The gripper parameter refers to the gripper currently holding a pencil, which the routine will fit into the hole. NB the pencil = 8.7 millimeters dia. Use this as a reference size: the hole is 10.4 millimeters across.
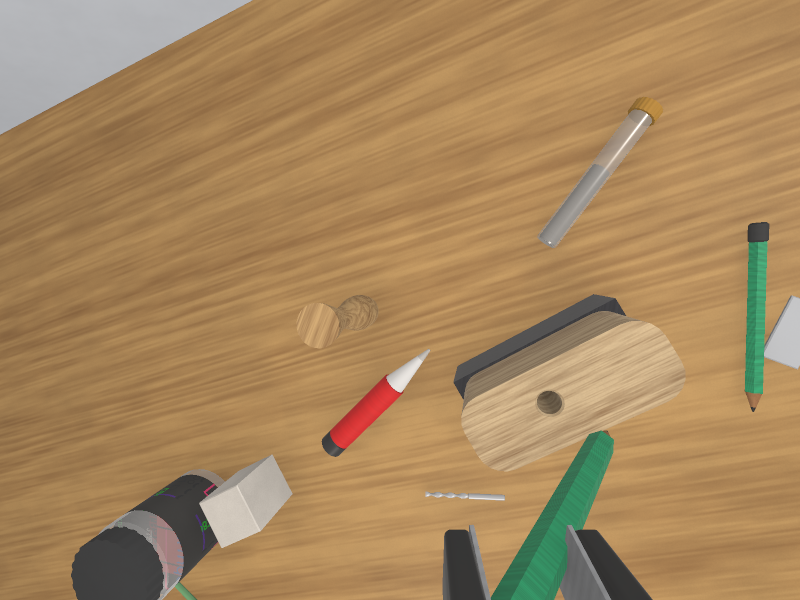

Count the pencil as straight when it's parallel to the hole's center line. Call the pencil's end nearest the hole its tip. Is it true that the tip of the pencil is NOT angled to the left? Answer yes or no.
yes
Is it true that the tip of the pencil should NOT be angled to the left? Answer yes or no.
no
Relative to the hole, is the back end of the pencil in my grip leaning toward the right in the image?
No
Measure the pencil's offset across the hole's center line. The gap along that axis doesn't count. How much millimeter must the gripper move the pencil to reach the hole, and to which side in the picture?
15.6 mm to the left
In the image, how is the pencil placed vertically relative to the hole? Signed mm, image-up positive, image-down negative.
-1.1 mm
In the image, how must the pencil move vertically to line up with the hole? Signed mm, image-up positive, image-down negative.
+1.1 mm
